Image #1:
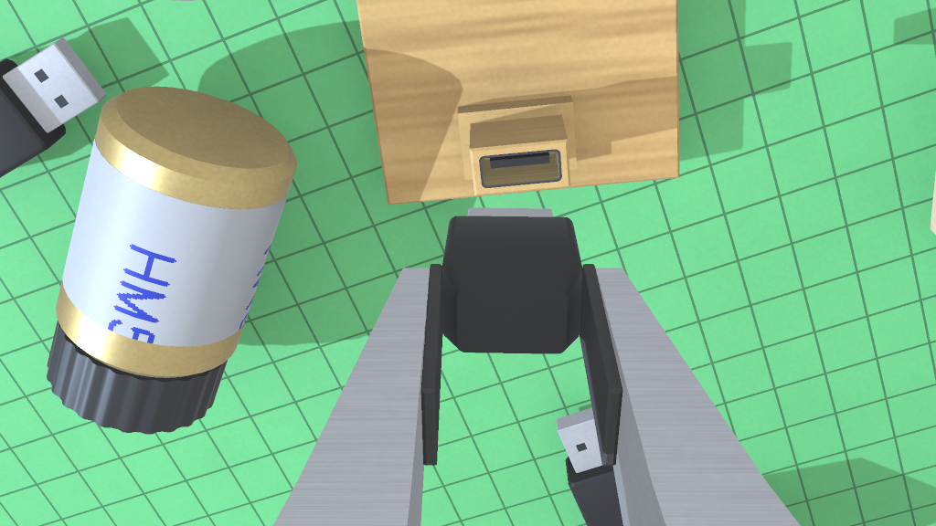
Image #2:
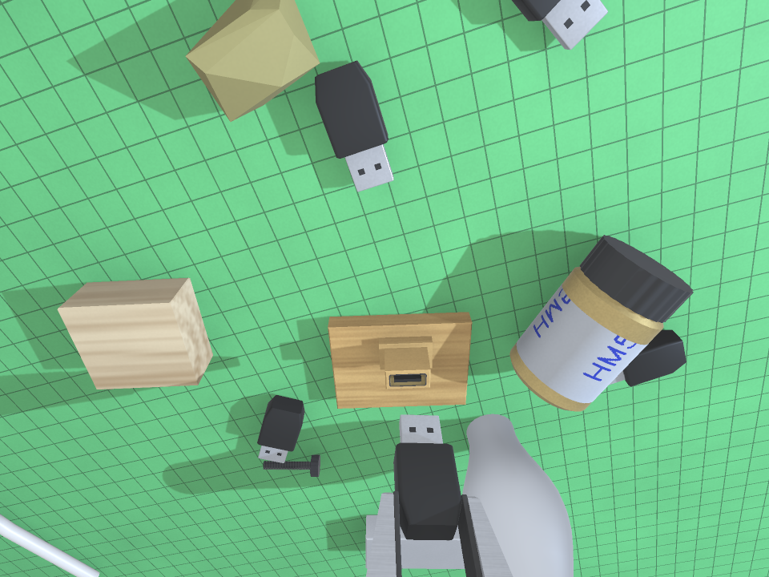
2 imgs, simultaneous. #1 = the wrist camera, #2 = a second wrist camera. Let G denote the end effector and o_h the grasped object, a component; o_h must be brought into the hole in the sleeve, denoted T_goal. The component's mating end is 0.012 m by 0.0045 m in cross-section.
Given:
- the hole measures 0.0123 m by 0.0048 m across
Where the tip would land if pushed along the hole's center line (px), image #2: (414,378)
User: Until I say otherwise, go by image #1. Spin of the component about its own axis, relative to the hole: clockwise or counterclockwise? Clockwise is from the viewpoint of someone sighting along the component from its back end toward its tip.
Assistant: Clockwise
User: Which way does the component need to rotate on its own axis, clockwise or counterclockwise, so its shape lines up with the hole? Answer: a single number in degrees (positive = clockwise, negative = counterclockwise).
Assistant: -6.1
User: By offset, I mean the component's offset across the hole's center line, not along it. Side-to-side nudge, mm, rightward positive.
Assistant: 2.3 mm
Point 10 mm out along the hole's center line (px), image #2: (409,400)
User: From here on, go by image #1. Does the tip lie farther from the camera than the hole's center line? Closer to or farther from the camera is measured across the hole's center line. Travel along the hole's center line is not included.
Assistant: Yes
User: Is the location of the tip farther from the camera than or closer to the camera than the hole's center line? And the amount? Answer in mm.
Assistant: 0.8 mm farther
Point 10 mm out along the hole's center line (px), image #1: (523,192)
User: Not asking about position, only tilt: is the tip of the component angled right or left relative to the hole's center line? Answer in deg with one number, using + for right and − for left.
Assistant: +0.7
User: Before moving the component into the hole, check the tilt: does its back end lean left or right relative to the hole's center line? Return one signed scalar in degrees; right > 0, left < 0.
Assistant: -0.7
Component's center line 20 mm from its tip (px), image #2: (425,478)
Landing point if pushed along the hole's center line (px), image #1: (506,174)
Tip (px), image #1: (509,222)
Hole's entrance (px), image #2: (407,380)
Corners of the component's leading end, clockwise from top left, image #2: (400,413), (438,415), (436,424), (398,423)
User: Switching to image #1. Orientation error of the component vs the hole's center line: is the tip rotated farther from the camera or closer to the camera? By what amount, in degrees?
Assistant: 5.5 deg farther
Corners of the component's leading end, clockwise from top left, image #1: (468,207), (552,208), (551,237), (468,236)
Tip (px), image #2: (418,419)
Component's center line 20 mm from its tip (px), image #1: (510,273)
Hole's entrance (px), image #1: (520,168)
